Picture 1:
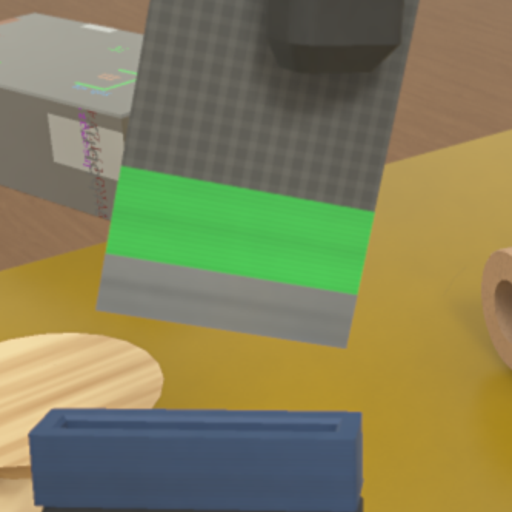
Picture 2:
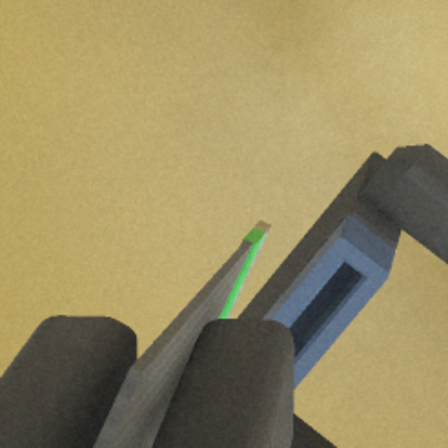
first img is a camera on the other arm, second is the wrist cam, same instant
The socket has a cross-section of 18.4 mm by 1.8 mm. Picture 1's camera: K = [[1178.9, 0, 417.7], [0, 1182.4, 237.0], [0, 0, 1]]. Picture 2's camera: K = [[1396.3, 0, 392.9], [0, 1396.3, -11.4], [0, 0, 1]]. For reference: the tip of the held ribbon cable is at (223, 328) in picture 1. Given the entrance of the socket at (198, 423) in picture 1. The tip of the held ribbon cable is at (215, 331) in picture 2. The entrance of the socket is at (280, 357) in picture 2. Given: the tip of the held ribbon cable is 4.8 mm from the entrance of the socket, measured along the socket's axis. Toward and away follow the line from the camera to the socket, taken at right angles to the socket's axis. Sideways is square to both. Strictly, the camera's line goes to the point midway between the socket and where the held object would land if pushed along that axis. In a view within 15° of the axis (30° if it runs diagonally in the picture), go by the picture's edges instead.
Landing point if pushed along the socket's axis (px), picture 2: (229, 306)
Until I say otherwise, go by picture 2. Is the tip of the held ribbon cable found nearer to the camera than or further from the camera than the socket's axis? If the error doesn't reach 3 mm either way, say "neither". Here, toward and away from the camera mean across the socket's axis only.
neither
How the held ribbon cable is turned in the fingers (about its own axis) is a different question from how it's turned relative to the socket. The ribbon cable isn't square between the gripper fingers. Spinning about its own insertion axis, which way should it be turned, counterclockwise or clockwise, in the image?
counterclockwise
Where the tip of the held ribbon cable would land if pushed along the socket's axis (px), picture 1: (226, 393)
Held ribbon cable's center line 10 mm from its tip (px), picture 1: (250, 188)
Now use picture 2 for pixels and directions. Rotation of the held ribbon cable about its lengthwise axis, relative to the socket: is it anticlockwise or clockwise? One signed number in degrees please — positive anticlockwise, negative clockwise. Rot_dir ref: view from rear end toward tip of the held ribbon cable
+14
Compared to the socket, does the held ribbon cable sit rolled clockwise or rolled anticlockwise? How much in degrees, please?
14° anticlockwise
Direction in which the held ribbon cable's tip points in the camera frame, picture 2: [0.02, 0.04, 1.00]
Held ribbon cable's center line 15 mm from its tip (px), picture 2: (180, 380)
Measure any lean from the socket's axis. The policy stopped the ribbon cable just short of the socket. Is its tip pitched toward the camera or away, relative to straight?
Its tip is pitched away from the camera.
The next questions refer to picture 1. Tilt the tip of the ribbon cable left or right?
Right
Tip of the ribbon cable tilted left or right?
Left
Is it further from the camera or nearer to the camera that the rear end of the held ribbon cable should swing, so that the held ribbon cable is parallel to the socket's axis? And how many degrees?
1° nearer
